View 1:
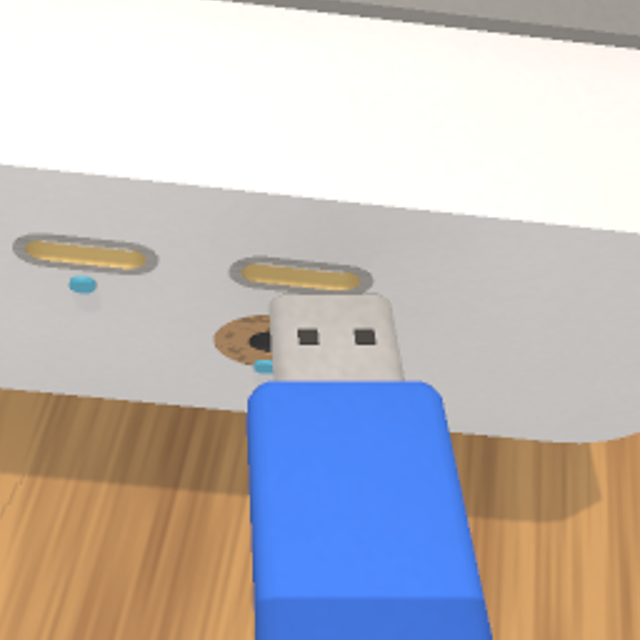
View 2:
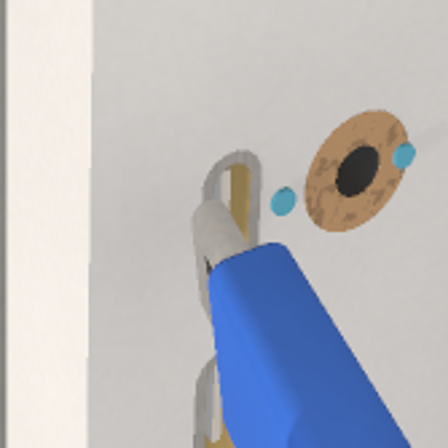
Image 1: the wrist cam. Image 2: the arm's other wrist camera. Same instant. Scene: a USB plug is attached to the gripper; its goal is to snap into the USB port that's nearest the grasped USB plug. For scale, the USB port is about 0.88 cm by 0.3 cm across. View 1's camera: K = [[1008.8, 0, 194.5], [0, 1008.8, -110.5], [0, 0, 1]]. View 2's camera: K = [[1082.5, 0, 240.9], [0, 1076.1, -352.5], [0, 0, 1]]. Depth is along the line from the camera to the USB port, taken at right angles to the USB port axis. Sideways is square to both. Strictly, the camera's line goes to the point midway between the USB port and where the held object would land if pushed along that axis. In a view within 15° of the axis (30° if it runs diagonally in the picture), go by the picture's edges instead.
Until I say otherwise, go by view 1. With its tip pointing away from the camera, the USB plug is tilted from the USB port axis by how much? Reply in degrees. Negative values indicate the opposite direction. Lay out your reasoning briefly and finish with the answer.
If it were straight, the USB plug would be seen about 65° from end-on
It's seen about 56° from end-on
Its back end leans 65 - 56 = 9° towards the camera, so its tip points away from the camera
Answer: 9

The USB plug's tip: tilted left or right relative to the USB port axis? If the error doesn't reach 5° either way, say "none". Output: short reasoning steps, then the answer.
Tip at (329, 302)
10 mm back along its center line: (348, 452)
If it were straight, that would be at (338, 463)
The difference has a component of 10.3 px right
At about 16.75 px/mm, that's 10.3 / 16.75 = 0.6 mm
Its back end leans asin(0.6 / 10) = 3° that way, so its tip points left
Answer: none

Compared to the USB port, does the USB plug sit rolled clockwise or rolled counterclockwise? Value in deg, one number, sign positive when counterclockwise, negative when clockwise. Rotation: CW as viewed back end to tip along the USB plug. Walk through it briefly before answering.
Across its tip, its midline runs from (269, 302) to (389, 302)
Matched to the USB port, that would run from (270, 298) to (388, 307)
So it's rolled about 7° counterclockwise
Answer: 7

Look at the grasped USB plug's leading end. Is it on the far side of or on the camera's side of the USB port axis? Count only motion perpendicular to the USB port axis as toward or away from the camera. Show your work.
View 1: tip at (329, 302), USB port at (301, 276)
View 2: tip at (212, 253), USB port at (230, 219)
Let g be the gap along the axis, d the offset away from view 1's camera, and s the offset to the right in view 1
s ≈ 1.9 mm
In view 1 it looks 1.6 mm out along the axis: 0.89 g + 0.45 d - 0.01 s = 1.6
In view 2 it looks -2.2 mm across the axis (right is positive): 0.93 d + 0.36 s = -2.2
Solving: g = 3.4 mm, d = -3.1 mm
Answer: camera's side
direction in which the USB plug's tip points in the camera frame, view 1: [0.00, -0.55, 0.83]
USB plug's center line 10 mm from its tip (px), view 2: (273, 369)
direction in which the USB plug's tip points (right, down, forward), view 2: [-0.37, -0.15, 0.92]
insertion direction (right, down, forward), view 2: [-0.51, -0.17, 0.84]
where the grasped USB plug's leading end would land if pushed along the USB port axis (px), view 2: (187, 221)
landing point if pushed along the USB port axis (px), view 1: (326, 255)

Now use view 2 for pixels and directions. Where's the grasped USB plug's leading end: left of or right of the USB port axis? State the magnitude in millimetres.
2.2 mm left

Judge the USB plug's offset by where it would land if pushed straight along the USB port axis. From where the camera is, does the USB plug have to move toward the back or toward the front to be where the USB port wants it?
back
